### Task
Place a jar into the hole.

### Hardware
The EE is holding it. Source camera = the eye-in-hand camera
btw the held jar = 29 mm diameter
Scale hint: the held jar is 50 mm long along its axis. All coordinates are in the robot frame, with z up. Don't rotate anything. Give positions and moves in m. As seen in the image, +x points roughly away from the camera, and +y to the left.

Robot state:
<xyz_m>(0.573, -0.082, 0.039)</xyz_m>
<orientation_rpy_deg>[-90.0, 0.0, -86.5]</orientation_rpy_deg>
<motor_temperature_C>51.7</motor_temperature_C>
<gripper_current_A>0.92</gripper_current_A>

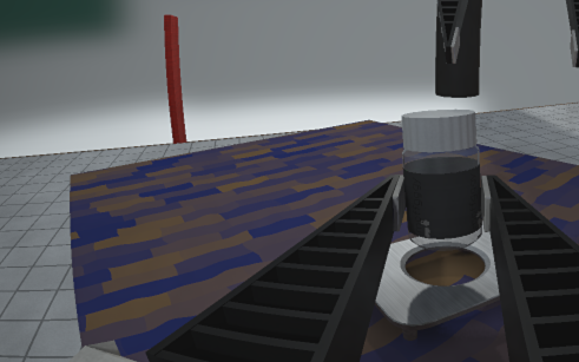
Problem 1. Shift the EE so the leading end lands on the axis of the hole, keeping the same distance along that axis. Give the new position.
(0.576, -0.081, 0.039)

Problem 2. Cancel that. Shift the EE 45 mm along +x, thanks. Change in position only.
(0.045, 0.000, 0.000)
